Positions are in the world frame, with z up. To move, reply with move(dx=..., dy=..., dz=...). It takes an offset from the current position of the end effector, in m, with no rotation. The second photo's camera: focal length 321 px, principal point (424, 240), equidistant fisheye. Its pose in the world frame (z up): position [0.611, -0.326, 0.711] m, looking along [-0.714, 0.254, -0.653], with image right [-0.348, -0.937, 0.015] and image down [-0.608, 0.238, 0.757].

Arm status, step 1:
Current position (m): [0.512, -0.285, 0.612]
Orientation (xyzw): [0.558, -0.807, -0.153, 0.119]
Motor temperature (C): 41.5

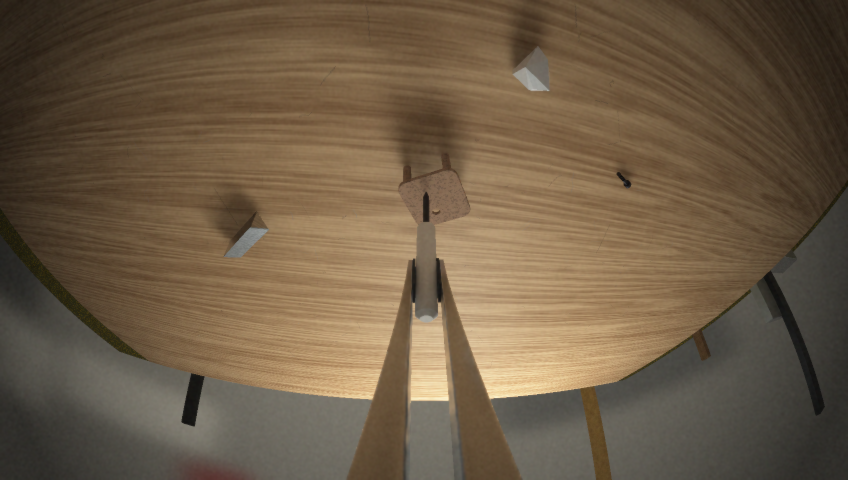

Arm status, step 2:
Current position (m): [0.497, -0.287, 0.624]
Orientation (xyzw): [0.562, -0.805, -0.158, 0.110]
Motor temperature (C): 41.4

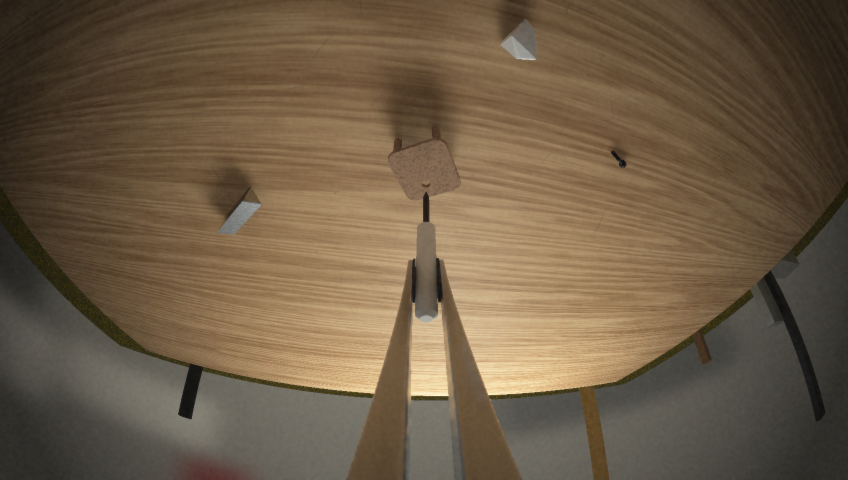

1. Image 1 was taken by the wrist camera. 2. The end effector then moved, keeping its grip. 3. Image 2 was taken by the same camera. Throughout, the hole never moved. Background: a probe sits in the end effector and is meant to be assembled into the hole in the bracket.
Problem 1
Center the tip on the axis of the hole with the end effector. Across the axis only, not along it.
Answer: move(dx=-0.004, dy=0.001, dz=0.000)

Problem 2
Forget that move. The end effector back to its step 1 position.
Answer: move(dx=0.015, dy=0.002, dz=-0.012)
